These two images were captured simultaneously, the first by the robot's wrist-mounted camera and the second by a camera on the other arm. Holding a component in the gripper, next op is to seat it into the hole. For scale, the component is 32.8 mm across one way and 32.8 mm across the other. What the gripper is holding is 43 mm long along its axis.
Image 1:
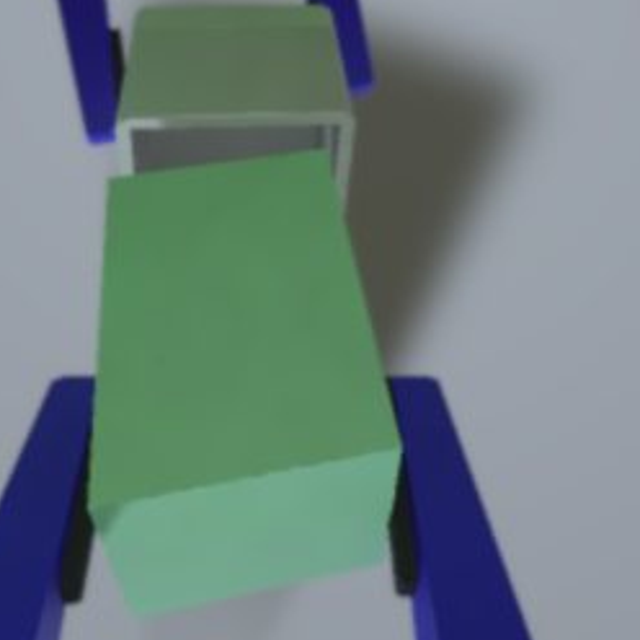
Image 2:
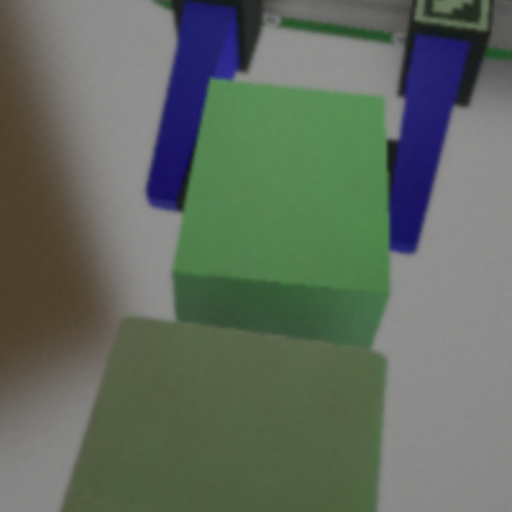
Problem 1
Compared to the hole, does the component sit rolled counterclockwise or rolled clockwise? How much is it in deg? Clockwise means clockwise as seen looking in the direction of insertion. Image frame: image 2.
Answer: 4° counterclockwise
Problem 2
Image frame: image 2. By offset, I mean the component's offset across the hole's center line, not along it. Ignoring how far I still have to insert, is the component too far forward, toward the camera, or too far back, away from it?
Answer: It's too far forward.
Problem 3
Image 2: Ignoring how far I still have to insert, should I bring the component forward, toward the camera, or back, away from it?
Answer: I should bring it back.
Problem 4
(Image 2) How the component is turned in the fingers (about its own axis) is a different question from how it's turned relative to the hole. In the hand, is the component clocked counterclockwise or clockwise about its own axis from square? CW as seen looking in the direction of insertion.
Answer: Counterclockwise
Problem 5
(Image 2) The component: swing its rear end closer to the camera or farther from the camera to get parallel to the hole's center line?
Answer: Closer
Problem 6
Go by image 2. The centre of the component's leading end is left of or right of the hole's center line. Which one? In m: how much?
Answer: 0.002 m right
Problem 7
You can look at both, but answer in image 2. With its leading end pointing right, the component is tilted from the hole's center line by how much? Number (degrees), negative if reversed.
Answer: 4
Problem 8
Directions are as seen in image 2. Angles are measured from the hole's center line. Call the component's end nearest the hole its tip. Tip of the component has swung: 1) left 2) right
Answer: 2
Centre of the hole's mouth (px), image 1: [235, 200]
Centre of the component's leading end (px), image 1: [225, 231]
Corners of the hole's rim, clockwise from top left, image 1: [130, 128], [340, 124], [325, 260], [141, 268]
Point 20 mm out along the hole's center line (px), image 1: [237, 303]
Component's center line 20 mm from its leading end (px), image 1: [237, 350]
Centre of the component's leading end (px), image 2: [274, 335]
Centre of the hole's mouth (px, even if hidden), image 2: [255, 384]
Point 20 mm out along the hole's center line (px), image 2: [274, 275]
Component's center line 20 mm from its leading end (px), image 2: [282, 236]
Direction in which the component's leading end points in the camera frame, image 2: [-0.07, 0.74, -0.66]
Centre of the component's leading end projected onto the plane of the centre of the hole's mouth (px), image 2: [266, 381]
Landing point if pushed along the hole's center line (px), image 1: [225, 193]
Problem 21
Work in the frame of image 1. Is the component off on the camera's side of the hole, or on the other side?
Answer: the camera's side
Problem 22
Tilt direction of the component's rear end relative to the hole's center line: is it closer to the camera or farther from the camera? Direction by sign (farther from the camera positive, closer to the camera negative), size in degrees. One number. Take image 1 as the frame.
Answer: 3
